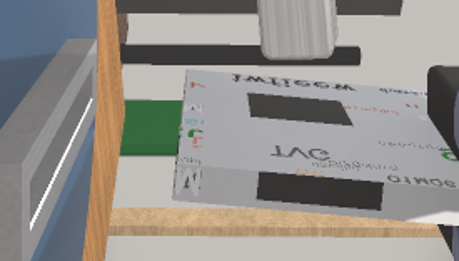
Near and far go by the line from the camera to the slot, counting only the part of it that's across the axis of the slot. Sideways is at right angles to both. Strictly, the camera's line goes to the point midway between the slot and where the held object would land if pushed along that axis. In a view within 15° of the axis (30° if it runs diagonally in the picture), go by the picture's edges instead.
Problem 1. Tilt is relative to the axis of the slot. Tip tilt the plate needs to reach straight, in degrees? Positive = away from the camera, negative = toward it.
+2°
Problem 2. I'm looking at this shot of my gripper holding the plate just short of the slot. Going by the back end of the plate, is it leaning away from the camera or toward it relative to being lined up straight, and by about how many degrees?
Away from the camera, 2°
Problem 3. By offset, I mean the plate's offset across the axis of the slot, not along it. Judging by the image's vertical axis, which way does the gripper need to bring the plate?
Down
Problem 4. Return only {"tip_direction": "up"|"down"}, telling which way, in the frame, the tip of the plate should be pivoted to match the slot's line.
{"tip_direction": "down"}
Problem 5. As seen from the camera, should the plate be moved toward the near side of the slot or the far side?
near
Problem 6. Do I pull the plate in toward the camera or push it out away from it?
Pull it in toward the camera, 4 mm.
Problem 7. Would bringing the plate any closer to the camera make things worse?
No
